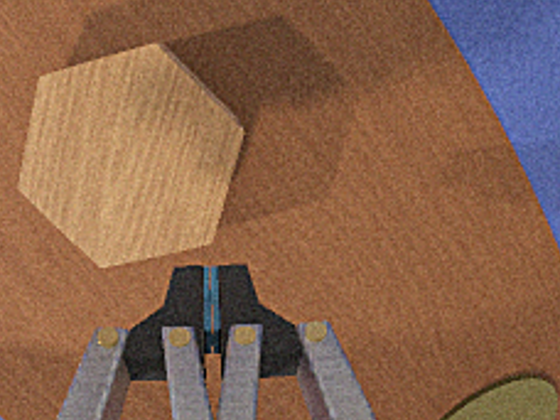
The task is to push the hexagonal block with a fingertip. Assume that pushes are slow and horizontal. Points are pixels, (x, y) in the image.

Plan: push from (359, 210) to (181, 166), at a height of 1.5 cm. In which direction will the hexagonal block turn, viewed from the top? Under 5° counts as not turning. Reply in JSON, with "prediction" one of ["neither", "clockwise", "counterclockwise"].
{"prediction": "neither"}
